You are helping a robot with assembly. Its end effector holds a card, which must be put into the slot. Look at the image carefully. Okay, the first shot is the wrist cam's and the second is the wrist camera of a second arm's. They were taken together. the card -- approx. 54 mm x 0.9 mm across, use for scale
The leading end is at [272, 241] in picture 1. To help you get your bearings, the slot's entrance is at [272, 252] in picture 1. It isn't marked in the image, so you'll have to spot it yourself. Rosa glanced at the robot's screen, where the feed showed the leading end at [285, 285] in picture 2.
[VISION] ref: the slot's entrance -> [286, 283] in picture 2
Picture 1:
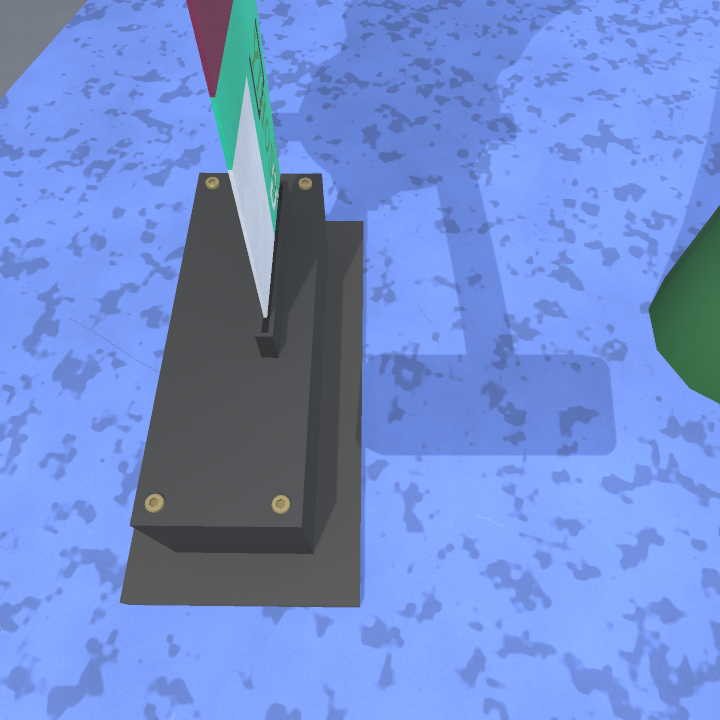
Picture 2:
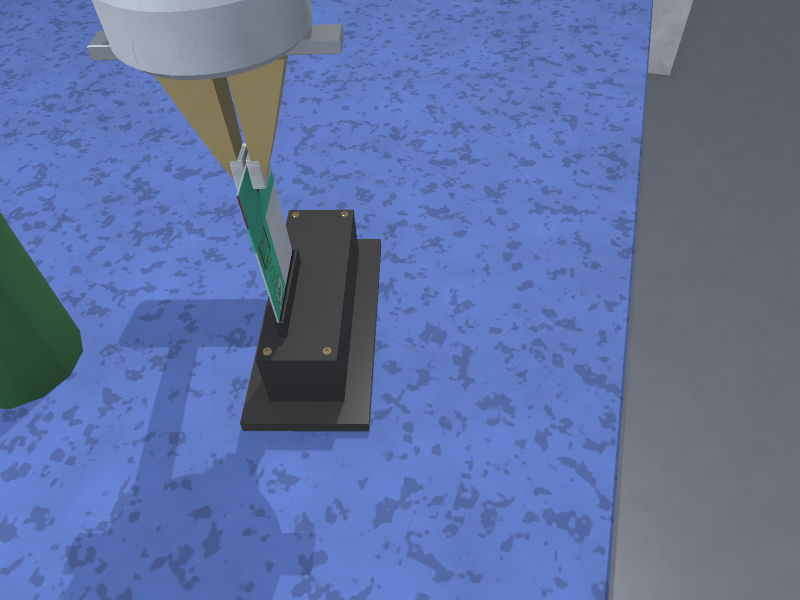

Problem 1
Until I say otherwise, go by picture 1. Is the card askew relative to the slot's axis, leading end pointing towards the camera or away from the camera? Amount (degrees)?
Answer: towards, 0.4°
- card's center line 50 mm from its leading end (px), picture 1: [244, 85]
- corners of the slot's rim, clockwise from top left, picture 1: [276, 186], [281, 186], [267, 329], [261, 329]
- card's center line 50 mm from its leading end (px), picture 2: [265, 217]
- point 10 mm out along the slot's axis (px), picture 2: [283, 270]
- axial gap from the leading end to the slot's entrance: 0.16 cm
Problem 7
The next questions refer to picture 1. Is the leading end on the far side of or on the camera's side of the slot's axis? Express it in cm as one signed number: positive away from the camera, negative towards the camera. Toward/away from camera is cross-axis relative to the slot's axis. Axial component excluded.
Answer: +0.27
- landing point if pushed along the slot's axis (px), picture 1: [273, 244]
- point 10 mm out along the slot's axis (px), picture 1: [267, 229]
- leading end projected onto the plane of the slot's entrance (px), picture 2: [285, 286]
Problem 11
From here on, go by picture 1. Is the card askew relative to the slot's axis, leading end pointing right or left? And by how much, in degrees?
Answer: left, 1.1°
